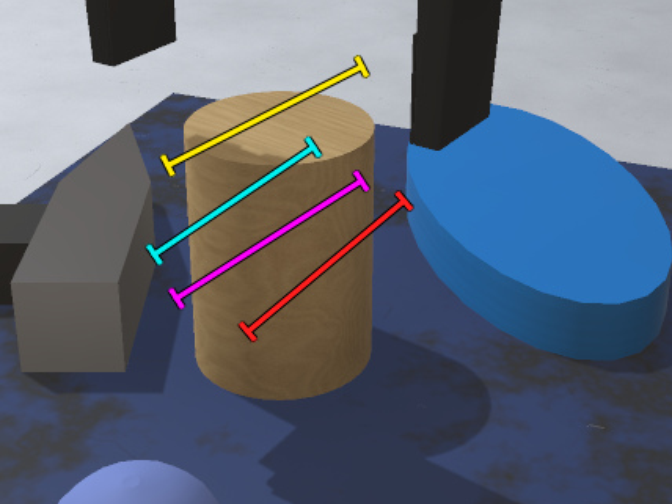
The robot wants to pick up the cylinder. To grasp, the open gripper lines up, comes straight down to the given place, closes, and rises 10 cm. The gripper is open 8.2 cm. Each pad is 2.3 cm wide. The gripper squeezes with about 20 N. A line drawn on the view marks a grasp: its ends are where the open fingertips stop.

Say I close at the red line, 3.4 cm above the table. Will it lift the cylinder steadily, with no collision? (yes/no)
yes
